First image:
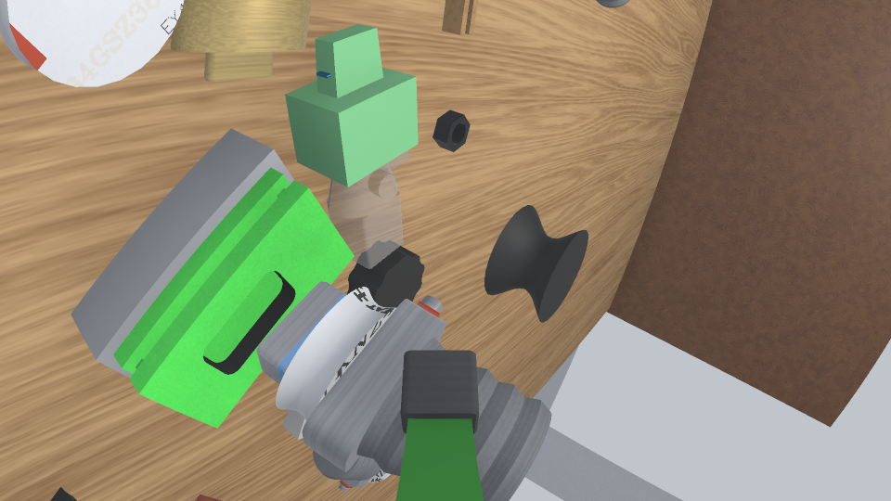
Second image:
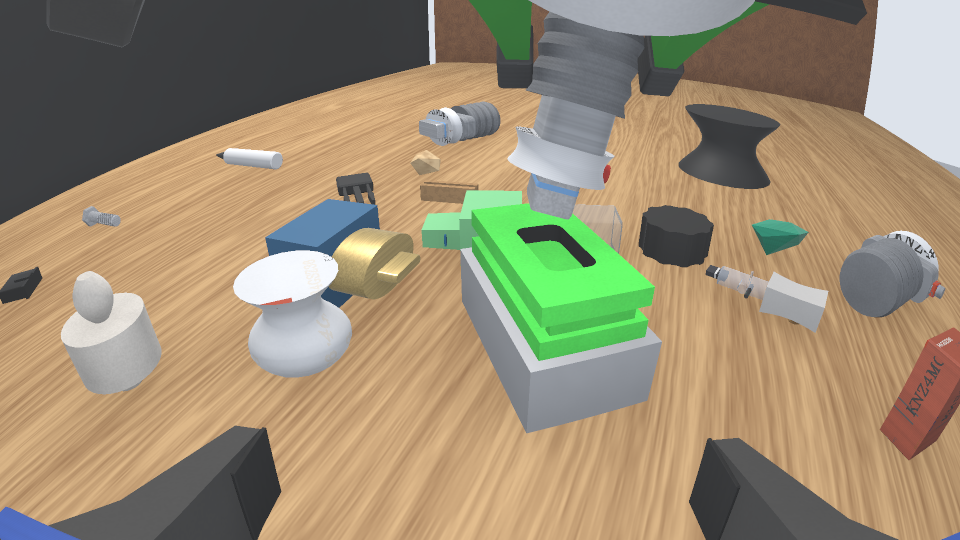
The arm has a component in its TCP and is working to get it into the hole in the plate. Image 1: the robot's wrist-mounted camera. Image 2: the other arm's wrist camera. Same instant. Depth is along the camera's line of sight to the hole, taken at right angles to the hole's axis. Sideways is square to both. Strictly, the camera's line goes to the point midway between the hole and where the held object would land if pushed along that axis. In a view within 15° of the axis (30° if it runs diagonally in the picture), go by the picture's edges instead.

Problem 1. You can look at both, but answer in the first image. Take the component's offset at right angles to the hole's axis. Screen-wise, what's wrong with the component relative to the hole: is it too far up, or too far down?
It's too far up on the screen.
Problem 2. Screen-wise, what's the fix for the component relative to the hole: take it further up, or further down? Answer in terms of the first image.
Take it further down on the screen.
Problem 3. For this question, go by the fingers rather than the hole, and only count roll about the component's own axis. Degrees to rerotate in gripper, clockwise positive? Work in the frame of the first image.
+2°
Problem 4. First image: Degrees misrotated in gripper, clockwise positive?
-2°
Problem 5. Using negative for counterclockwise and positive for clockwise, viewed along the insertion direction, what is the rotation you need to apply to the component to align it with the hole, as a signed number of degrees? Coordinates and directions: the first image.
-19°
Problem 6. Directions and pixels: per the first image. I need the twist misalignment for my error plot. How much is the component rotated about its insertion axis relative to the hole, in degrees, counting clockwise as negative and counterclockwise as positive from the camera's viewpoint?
-19°
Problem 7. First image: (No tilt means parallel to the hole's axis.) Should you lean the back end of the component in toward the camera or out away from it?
toward
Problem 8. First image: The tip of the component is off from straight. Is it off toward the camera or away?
toward
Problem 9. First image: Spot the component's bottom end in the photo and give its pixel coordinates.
(291, 324)
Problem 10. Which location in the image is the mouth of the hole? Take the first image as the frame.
(250, 324)
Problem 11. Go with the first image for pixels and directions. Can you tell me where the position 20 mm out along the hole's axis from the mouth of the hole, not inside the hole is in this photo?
(298, 366)
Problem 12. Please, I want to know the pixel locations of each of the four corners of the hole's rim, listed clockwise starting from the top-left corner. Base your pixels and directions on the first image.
(272, 265), (299, 294), (232, 378), (197, 357)
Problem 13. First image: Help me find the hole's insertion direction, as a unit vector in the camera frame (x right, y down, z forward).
[-0.79, -0.41, 0.45]
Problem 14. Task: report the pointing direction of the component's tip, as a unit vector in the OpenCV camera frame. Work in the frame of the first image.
[-0.85, -0.49, 0.19]
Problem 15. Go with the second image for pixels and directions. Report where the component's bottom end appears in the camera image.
(546, 205)
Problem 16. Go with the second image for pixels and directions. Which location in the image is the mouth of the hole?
(554, 245)
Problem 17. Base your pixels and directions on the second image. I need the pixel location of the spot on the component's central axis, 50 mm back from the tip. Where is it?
(590, 46)
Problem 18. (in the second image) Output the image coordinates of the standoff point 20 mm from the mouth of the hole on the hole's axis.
(557, 183)
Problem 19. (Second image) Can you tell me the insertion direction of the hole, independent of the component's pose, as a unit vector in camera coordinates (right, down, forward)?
[0.01, 0.87, 0.49]
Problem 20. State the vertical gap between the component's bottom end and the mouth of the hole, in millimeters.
10.6 mm
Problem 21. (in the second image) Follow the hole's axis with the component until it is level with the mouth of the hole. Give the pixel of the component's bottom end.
(545, 236)
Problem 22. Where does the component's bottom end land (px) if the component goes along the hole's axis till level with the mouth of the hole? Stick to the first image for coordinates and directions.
(266, 304)
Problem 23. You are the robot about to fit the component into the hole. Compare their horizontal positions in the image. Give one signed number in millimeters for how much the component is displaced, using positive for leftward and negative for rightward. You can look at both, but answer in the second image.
+3.0 mm
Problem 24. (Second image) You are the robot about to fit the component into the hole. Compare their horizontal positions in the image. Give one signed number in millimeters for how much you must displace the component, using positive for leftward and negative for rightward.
-3.0 mm
